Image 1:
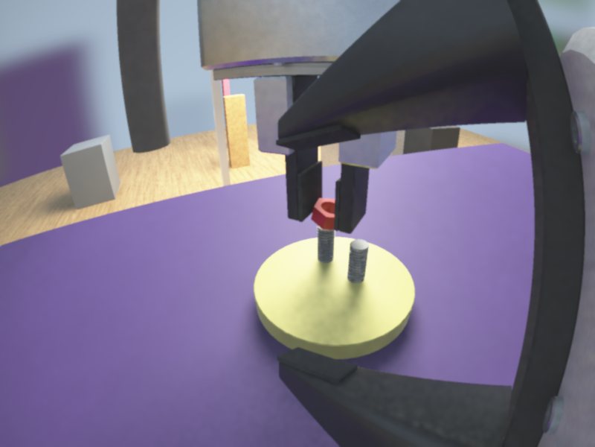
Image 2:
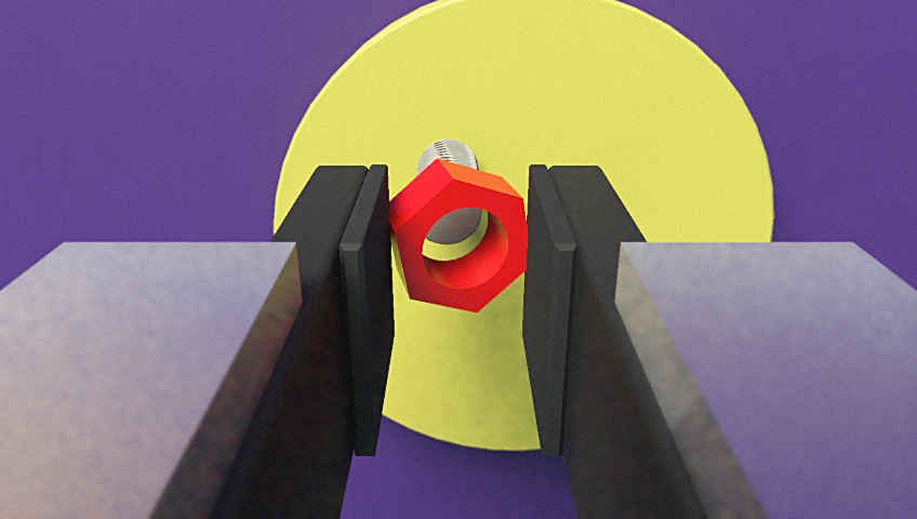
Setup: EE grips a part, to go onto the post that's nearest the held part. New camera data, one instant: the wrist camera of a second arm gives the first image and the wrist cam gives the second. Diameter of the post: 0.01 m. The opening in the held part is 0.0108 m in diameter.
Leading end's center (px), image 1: (327, 220)
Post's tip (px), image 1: (326, 226)
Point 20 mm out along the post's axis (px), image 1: (327, 192)
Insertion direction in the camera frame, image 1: [0.03, 0.87, 0.50]
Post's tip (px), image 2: (446, 213)
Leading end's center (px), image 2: (448, 223)
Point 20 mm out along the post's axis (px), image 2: (443, 276)
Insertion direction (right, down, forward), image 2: [0.00, -0.41, 0.91]
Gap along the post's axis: 3.8 mm
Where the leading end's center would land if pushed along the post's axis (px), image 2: (448, 213)
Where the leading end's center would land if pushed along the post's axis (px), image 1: (326, 226)
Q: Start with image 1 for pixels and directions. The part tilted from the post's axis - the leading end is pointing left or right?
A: Left
